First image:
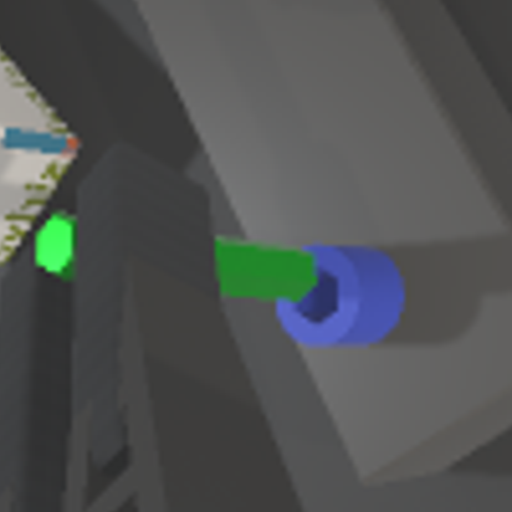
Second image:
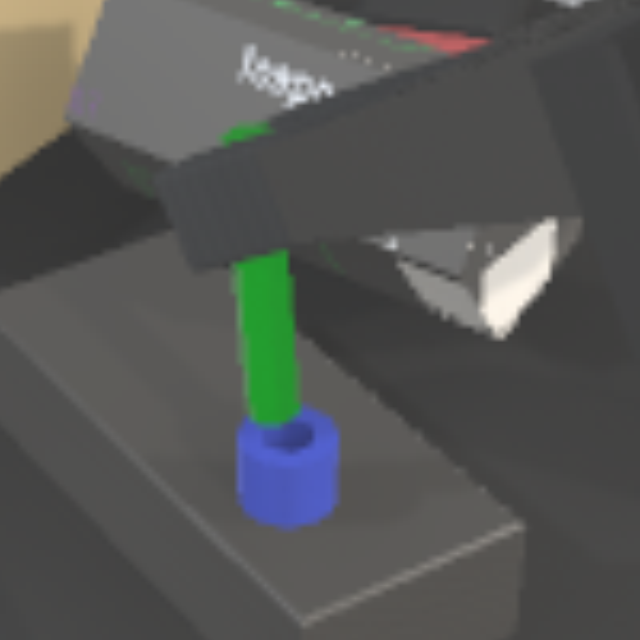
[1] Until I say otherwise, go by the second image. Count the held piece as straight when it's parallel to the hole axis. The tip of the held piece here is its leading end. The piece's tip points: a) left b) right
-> b

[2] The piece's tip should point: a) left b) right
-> a

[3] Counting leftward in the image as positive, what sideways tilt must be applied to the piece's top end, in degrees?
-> -4°

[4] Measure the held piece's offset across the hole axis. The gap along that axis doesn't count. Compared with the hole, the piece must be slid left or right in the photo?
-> Right

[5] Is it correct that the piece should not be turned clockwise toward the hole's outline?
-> No

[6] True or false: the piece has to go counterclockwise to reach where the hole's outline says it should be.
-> False.

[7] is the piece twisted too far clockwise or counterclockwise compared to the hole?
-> counterclockwise

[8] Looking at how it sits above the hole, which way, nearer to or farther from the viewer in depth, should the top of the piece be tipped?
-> Toward the viewer

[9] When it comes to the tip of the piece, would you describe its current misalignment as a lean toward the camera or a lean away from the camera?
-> Toward

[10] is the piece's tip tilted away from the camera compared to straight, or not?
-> no

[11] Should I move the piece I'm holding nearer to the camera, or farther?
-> I should move it nearer.

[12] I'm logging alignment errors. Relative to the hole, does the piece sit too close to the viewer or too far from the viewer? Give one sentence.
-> It sits too far from the viewer.

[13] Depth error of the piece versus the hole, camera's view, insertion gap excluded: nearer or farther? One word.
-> farther
